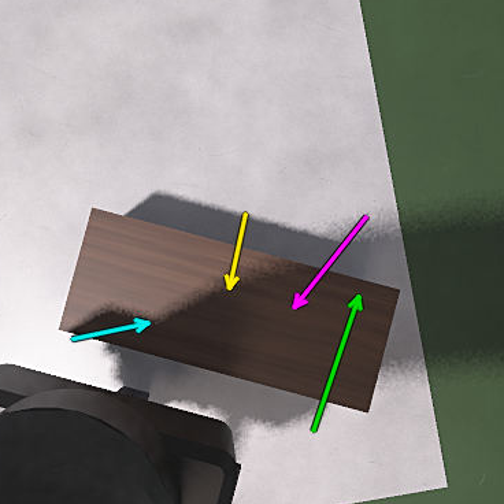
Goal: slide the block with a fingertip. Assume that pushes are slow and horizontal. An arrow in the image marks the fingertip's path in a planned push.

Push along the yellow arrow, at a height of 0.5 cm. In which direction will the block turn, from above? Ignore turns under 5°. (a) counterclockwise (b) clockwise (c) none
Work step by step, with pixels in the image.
The push goes from (245, 214) to (229, 287).
In the image, it goes mostly down.
The center of mass is at (227, 306).
The push's line passes through the center of mass.
Pushing down, through the center of mass, slides it with almost no turn.
Answer: c
